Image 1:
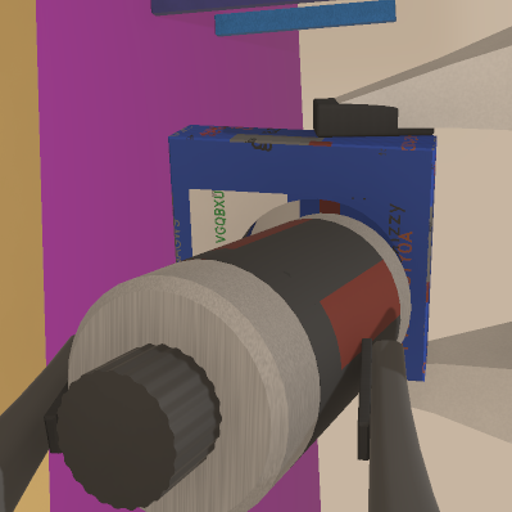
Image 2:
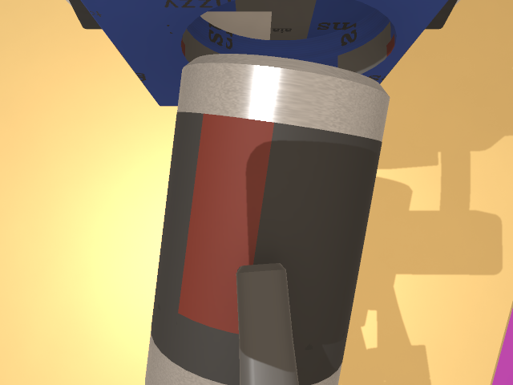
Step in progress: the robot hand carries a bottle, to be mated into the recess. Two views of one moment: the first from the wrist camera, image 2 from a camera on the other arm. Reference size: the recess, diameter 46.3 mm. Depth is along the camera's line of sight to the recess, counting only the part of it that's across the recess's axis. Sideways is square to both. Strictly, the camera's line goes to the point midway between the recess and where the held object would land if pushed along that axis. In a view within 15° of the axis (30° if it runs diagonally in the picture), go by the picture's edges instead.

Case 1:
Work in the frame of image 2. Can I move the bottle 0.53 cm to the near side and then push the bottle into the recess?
Not yet. That move goes the wrong way. Tilt the bottle's back end 9 degrees right and 12 degrees to the near side, pivoting on its leading end. Shift the bottle 0.53 cm to the far side. Then push it straight in.
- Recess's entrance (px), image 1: (318, 283)
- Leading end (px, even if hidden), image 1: (332, 295)
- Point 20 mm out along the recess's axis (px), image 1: (301, 317)
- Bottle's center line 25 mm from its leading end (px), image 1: (288, 324)
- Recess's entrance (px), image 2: (286, 52)
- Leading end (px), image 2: (286, 77)
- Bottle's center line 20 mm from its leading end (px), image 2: (272, 172)
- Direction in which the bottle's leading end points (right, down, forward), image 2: [0.14, -0.98, -0.12]
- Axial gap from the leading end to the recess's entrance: 0.78 cm
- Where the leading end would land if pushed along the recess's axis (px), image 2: (286, 41)
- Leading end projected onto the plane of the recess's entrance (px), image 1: (337, 282)
